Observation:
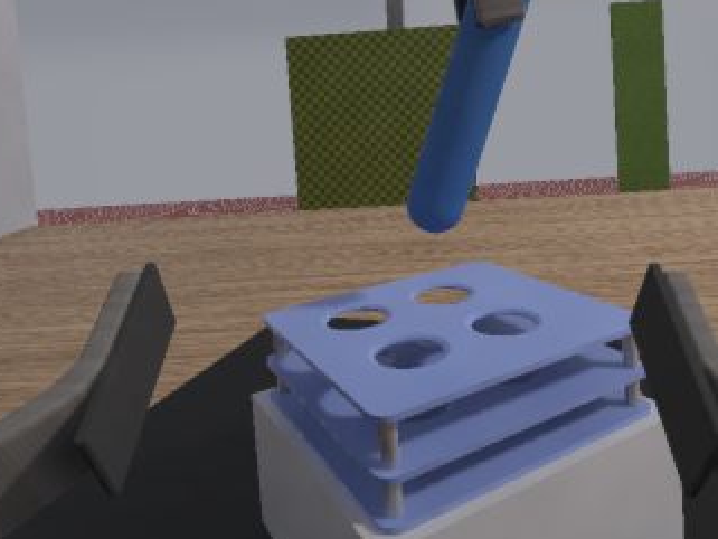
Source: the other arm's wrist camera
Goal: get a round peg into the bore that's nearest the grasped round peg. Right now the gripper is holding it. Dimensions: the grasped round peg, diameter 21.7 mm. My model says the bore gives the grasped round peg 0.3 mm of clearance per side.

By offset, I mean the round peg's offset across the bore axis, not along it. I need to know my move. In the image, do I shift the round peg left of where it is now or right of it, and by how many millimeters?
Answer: Right of it, 4.1 mm

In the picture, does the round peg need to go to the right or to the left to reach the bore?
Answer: It needs to go to the right.

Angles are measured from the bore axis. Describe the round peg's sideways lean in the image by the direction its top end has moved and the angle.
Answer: Right, 21°

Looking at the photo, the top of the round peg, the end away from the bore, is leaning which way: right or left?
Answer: right

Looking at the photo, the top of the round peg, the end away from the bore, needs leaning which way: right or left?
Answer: left
